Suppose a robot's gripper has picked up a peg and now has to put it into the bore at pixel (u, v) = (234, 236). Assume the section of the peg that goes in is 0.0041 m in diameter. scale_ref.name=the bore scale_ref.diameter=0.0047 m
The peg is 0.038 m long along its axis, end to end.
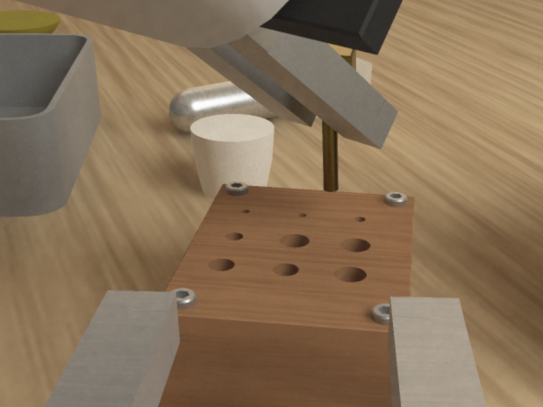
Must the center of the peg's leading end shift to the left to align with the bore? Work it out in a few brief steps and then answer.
Lower end at [330, 189], bore at [234, 236]
Gap along the axis ≈ 8.6 mm
Pushed straight in, it lands at [330, 217]
Its miss has a component of 95.6 px to the right
Scale that way ≈ 3.68 px/mm
Offset = 95.6 / 3.68 = 26.0 mm
=> yes
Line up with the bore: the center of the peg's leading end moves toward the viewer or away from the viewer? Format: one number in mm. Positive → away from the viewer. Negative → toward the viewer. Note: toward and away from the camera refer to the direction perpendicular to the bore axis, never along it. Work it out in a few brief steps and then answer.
Lower end at [330, 189], bore at [234, 236]
Gap along the axis ≈ 8.6 mm
Pushed straight in, it lands at [330, 217]
Its miss has a component of 19.5 px away from the viewer
Scale that way ≈ 1.59 px/mm
Offset = 19.5 / 1.59 = 12.3 mm
=> -12.3
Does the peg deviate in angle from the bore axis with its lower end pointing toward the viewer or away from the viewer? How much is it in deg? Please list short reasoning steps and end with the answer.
If it were straight, the peg would be seen about 67° from end-on
It's seen about 67° from end-on
Its top leans 67 - 67 = 0°
=> 0 degrees
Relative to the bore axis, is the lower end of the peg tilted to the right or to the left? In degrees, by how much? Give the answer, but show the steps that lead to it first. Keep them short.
Lower end at [330, 189]
10 mm back along its center line: [330, 154]
If it were straight, that would be at [332, 154]
The difference has a component of 1.7 px to the left
At about 3.72 px/mm, that's 1.7 / 3.72 = 0.5 mm
Its top leans asin(0.5 / 10) = 3° that way, so its lower end points to the right
=> right, 3 degrees
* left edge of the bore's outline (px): [225, 236]
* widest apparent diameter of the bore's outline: 18 px
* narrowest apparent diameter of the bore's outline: 8 px
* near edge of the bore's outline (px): [233, 240]
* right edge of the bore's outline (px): [243, 236]
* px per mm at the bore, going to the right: 3.8
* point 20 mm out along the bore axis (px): [232, 165]
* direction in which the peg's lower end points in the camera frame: [0.02, 0.86, 0.51]
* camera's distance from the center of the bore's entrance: 22.6 cm
